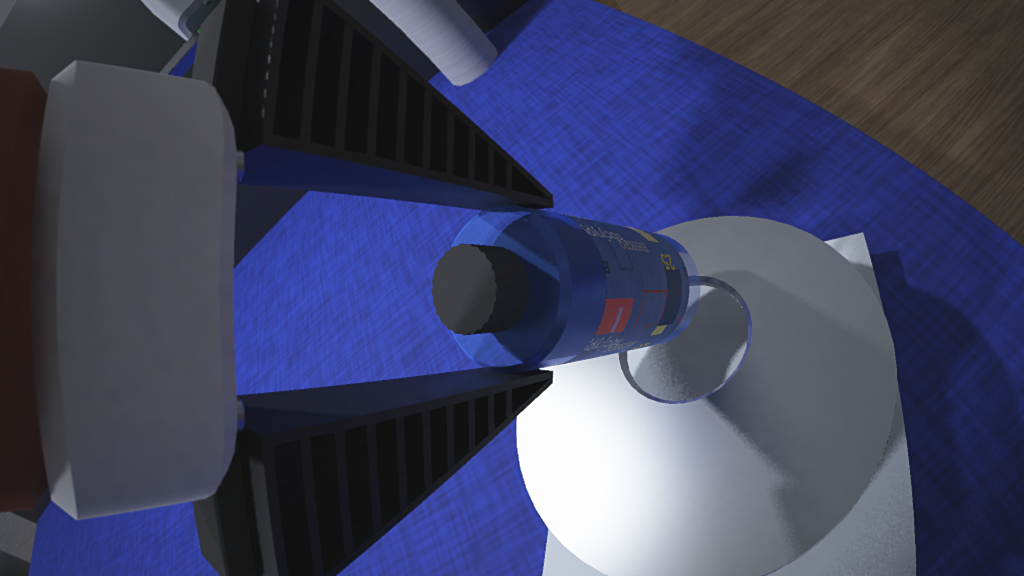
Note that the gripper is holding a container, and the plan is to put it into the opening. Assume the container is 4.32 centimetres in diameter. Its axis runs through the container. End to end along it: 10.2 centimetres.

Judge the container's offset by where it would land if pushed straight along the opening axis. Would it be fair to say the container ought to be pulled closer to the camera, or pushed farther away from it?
pulled

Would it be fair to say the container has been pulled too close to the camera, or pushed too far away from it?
pushed

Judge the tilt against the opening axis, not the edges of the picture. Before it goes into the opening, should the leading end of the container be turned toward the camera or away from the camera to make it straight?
toward

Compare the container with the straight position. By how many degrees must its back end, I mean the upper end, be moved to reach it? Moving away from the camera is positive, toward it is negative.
+24°

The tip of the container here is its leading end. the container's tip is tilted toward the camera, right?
no

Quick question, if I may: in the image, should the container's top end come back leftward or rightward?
It should come back 20° rightward.
